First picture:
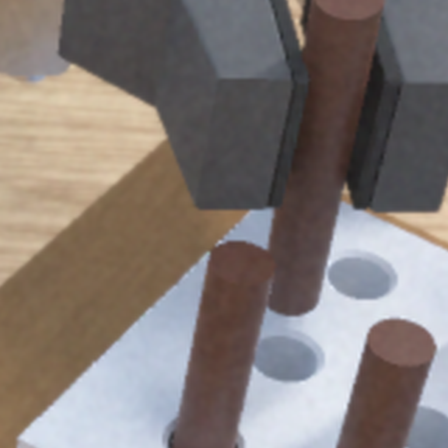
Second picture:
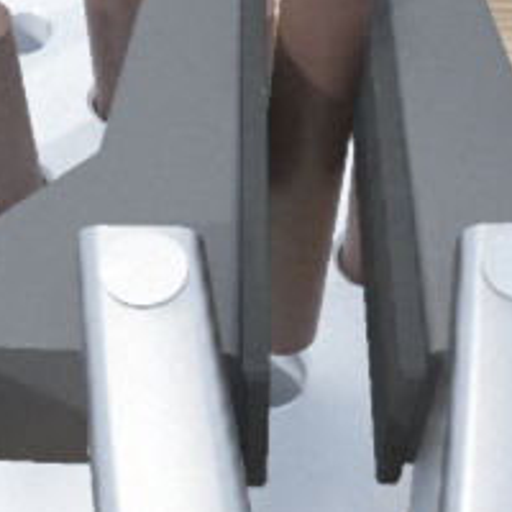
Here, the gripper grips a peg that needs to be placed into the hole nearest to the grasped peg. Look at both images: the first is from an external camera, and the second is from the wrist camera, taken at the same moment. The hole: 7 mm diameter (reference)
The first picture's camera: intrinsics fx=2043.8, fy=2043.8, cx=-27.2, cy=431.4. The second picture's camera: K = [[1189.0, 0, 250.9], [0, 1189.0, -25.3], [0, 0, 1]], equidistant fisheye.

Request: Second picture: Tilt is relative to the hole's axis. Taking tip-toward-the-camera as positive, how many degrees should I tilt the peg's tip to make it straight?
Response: -9 degrees

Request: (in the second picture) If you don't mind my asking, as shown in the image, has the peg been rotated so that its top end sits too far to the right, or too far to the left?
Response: Its top end sits 4° too far to the right.

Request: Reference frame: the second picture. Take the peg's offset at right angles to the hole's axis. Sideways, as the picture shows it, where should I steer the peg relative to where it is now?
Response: Further left

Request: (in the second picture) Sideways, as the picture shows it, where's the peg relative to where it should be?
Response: Too far right

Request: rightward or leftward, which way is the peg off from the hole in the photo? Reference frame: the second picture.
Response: rightward
